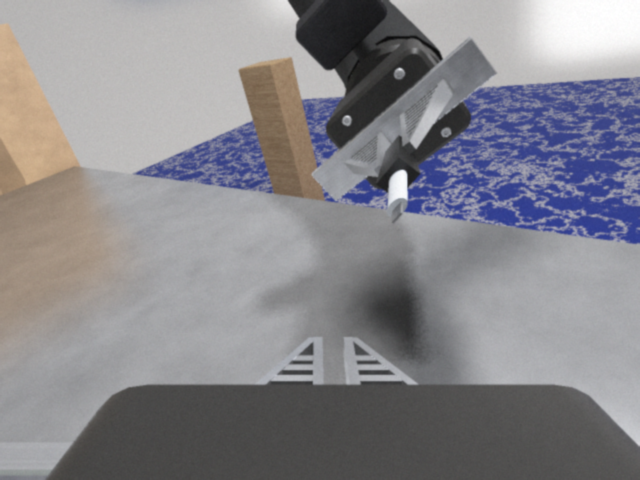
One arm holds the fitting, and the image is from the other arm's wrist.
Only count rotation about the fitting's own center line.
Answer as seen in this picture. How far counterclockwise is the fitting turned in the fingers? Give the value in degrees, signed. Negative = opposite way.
12
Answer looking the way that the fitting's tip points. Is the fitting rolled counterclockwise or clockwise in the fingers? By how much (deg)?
clockwise, 12 deg
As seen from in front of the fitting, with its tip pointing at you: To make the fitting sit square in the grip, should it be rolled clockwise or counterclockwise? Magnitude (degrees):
clockwise, 12 deg
